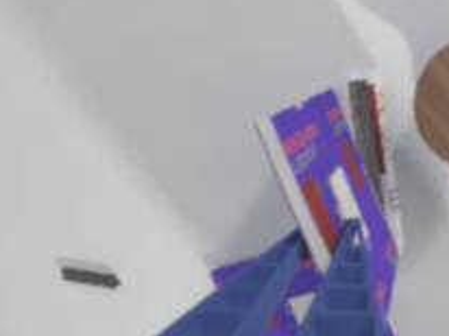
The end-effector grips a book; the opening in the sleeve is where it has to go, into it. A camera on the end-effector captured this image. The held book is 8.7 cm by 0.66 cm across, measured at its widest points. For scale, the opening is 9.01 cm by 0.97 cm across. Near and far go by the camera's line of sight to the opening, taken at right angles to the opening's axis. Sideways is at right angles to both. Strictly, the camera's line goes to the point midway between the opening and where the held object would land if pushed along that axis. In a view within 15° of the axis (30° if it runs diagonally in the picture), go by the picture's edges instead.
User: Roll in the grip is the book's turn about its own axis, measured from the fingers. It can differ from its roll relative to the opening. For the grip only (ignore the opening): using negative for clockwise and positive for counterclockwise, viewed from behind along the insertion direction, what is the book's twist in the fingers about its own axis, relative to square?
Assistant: 18.8°

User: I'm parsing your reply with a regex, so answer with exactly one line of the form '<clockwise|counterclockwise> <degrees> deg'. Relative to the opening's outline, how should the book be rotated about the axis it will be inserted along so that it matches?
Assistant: clockwise 13.4 deg
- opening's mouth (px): (369, 172)
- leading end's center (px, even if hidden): (360, 174)
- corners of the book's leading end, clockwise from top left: (321, 92), (332, 87), (398, 251), (388, 254)
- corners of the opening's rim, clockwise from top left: (347, 81), (367, 78), (393, 256), (374, 258)
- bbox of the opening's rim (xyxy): [347, 78, 393, 258]

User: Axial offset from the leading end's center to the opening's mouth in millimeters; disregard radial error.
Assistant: Hard to tell at this size: probably 0 to 24 mm. A closer look would settle it.
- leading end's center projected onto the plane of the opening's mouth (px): (361, 172)
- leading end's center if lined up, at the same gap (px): (369, 174)
